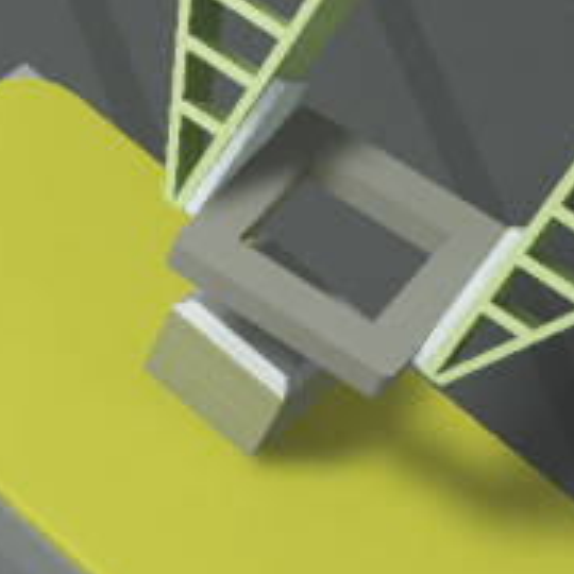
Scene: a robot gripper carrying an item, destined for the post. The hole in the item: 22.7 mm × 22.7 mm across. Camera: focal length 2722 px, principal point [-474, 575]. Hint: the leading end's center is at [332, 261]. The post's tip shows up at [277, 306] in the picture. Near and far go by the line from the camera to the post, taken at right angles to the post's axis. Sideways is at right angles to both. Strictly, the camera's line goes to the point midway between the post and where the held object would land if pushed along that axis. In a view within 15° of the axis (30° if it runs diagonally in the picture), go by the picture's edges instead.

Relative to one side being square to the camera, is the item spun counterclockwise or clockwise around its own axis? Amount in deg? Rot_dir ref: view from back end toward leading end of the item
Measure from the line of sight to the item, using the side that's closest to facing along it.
12° clockwise
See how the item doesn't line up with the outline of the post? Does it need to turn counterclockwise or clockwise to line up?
clockwise
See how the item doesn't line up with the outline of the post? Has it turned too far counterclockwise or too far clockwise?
counterclockwise
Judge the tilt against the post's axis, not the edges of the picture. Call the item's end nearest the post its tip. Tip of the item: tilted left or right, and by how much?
Right by 2°
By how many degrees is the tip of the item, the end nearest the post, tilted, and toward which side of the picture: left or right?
2° to the right
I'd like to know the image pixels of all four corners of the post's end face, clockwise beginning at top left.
[193, 300], [269, 238], [360, 313], [286, 377]
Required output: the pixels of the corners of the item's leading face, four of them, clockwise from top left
[291, 127], [503, 257], [377, 404], [160, 264]
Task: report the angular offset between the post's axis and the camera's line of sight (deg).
41
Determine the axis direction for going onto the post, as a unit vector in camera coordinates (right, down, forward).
[-0.08, 0.50, 0.86]
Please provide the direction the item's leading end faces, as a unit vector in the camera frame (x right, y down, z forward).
[-0.07, 0.54, 0.84]
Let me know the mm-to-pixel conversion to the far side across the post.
5.1
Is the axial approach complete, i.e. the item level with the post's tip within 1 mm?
no
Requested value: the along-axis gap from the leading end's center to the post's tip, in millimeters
14.8
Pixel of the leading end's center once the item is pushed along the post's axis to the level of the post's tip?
[300, 319]
